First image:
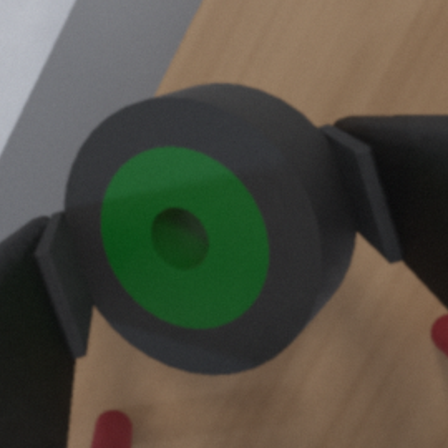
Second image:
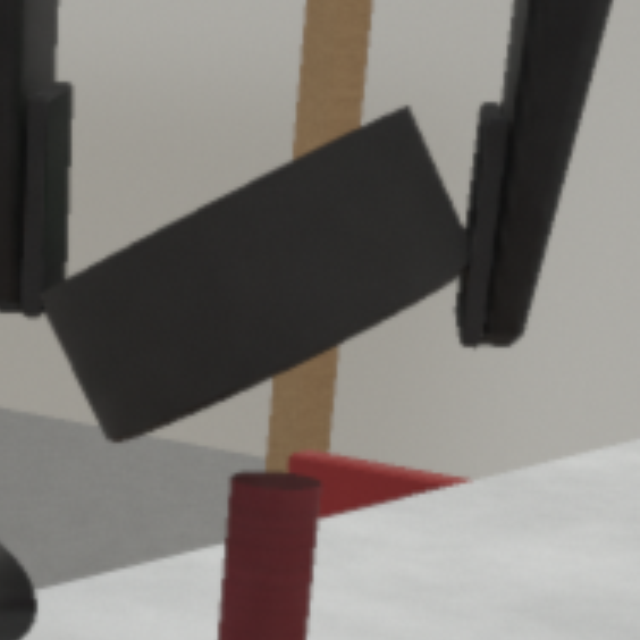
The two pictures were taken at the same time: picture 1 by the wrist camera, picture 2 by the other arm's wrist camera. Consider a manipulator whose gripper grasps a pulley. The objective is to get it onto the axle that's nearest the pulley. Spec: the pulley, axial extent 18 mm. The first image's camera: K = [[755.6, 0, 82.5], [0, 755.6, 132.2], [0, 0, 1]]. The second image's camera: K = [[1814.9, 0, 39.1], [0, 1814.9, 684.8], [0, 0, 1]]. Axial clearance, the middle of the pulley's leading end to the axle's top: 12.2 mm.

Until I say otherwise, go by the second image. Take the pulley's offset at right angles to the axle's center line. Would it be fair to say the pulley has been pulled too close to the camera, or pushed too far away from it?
pushed

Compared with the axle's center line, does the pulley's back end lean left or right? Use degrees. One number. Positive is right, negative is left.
-30

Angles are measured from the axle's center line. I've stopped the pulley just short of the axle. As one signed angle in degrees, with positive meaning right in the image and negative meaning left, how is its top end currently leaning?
-30°

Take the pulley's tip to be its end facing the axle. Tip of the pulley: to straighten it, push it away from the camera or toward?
Away

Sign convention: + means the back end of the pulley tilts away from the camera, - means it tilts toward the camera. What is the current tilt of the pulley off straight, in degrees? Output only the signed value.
+3
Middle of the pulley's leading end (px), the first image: [227, 208]
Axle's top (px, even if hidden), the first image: [241, 255]
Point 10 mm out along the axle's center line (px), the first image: [247, 266]
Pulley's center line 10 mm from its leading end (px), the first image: [202, 224]
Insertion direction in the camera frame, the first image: [0.11, -0.05, 0.99]
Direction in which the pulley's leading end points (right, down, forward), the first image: [0.57, -0.18, 0.80]
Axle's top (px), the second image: [276, 480]
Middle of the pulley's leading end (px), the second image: [289, 354]
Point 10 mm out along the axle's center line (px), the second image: [284, 388]
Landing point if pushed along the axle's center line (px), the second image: [279, 461]
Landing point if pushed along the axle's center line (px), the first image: [222, 199]

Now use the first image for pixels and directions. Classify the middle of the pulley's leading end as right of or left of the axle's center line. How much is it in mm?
3.9 mm left

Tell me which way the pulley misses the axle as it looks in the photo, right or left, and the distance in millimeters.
Left, 3.9 millimeters
